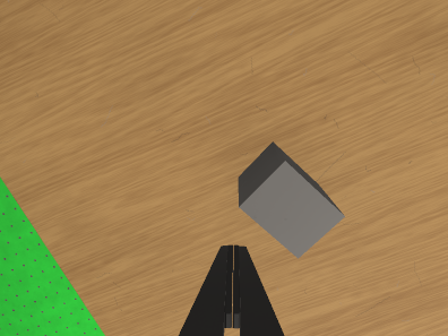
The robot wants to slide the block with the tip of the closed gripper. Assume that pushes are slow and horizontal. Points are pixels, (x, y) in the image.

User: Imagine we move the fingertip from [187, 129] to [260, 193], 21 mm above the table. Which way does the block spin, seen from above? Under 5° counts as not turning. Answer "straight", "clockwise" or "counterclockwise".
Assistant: counterclockwise
